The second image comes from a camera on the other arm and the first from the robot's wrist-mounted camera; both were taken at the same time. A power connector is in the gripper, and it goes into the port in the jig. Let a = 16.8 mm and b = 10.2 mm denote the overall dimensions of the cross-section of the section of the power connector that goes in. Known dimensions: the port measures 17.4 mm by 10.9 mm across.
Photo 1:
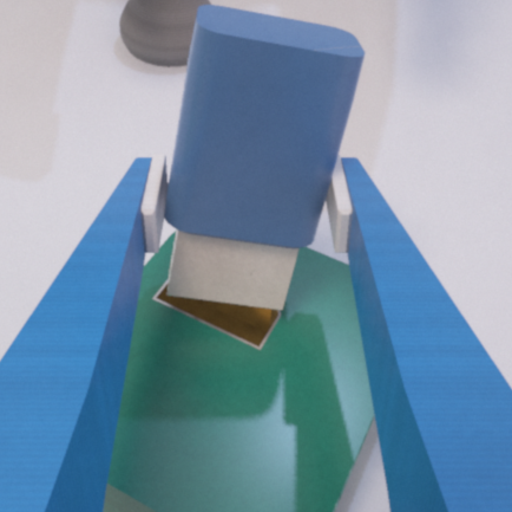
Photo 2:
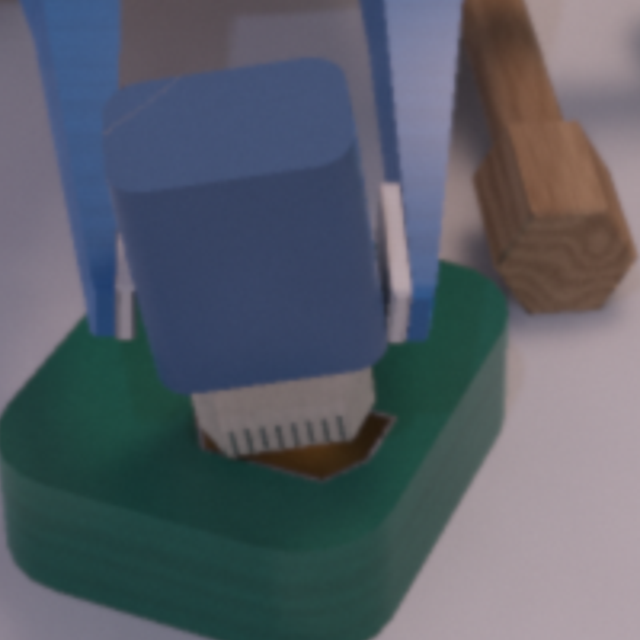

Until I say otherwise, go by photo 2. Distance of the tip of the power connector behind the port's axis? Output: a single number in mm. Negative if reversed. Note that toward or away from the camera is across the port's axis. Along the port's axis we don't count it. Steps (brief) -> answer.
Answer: Photo 2: leading end at [286, 405], port at [286, 429]
Photo 1: leading end at [224, 282], port at [223, 296]
Let g be the gap along the axis, d the offset away from photo 2's camera, and s the offset to the right in photo 2
s ≈ 0.1 mm
In photo 2 it looks 2.3 mm out along the axis: 0.78 g + 0.63 d = 2.3
In photo 1 it looks 2.1 mm out along the axis: 0.63 g - 0.78 d - 0.01 s = 2.1
Solving: g = 3.1 mm, d = -0.2 mm
So: -0.2
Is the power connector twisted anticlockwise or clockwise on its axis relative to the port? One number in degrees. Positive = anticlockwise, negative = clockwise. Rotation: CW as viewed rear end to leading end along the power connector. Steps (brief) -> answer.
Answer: Across its leading end, its midline runs from [199, 418] to [373, 393]
Matched to the port, that would run from [206, 384] to [368, 427]
So it's rolled about 27° anticlockwise
So: +27
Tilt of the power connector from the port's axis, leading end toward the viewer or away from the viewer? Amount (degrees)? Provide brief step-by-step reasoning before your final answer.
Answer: If it were straight, the power connector would be seen about 52° from end-on
It's seen about 38° from end-on
Its rear end leans 52 - 38 = 14° toward the viewer, so its leading end points away from the viewer
So: away, 14 degrees
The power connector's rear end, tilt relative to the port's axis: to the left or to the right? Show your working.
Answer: Leading end at [286, 405]
30 mm back along its center line: [241, 195]
If it were straight, that would be at [278, 137]
The difference has a component of 38.2 px to the left
At about 11.52 px/mm, that's 38.2 / 11.52 = 3.3 mm
Its rear end leans asin(3.3 / 30) = 6° that way, so its leading end points to the right
So: left
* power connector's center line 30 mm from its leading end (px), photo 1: [265, 96]
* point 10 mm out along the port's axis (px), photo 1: [227, 252]
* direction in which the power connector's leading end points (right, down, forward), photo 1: [-0.19, 0.86, 0.46]
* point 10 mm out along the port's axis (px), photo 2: [283, 346]
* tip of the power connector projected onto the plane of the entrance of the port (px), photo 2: [287, 431]
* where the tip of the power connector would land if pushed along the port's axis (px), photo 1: [223, 295]
